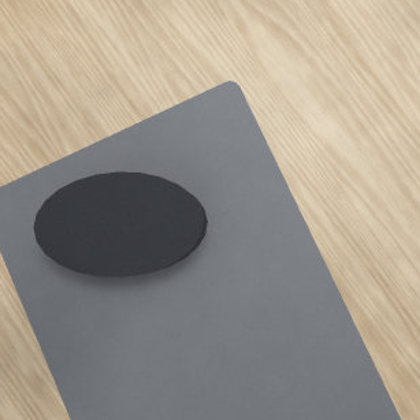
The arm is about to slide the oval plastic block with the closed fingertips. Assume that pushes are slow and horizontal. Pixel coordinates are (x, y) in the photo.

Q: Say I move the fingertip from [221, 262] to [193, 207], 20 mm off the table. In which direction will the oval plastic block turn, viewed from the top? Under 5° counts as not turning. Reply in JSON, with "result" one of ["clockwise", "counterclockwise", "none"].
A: {"result": "counterclockwise"}
